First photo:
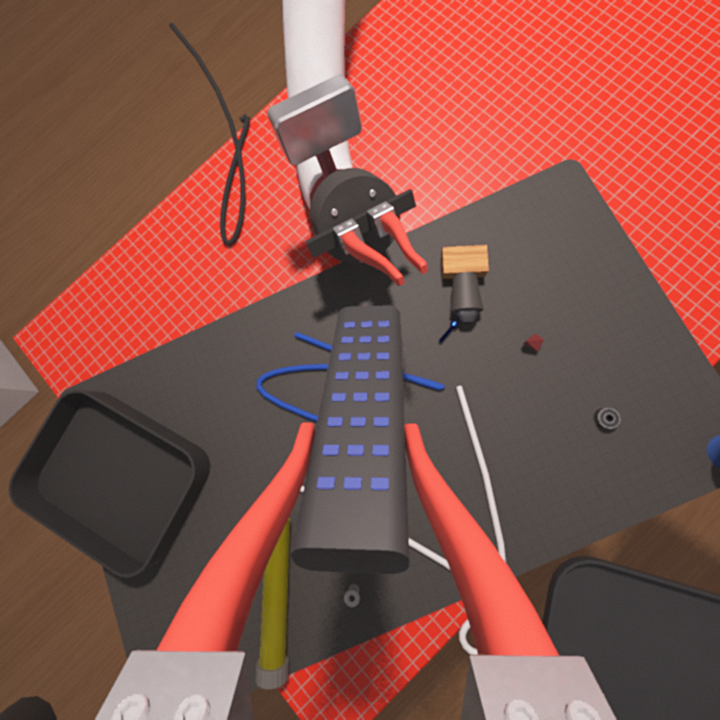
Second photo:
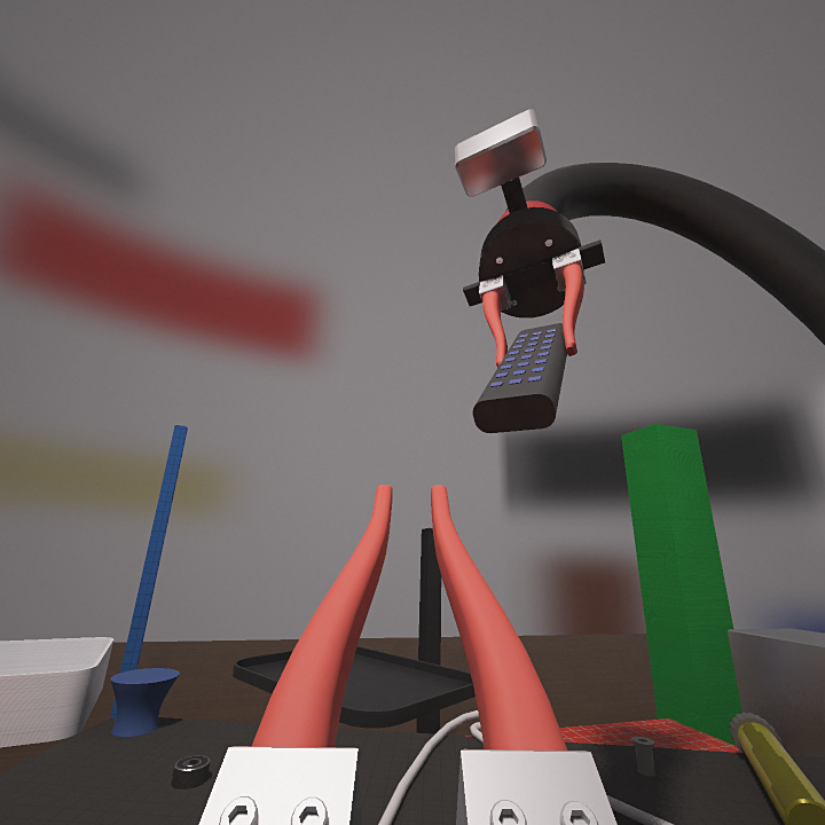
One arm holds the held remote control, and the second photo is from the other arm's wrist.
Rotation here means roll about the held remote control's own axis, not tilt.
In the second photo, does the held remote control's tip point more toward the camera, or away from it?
toward
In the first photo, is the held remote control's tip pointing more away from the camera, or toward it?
away
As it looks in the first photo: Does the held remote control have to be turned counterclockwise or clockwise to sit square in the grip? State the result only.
clockwise
